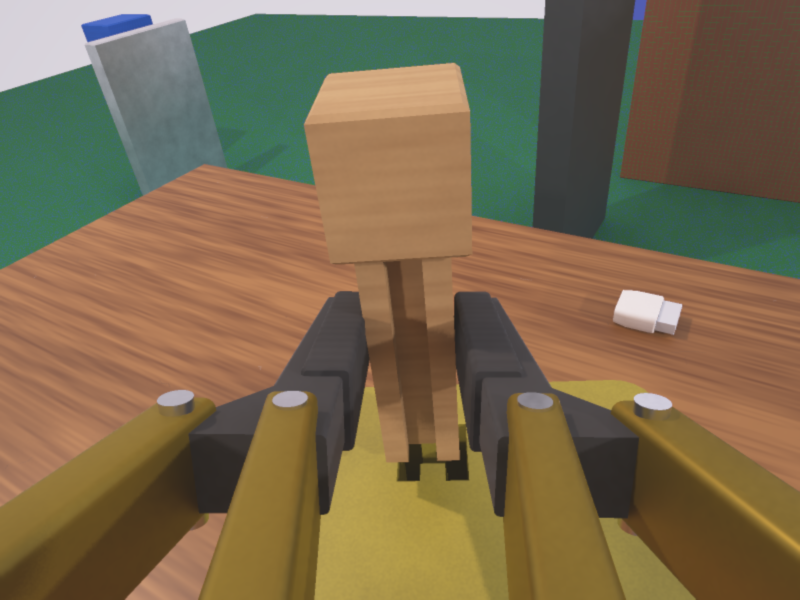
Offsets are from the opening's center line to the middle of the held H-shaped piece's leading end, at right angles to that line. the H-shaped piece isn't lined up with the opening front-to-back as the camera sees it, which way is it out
forward, toward the camera
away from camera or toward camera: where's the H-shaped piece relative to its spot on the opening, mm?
toward camera, 1 mm
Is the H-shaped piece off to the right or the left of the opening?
It's off to the left.
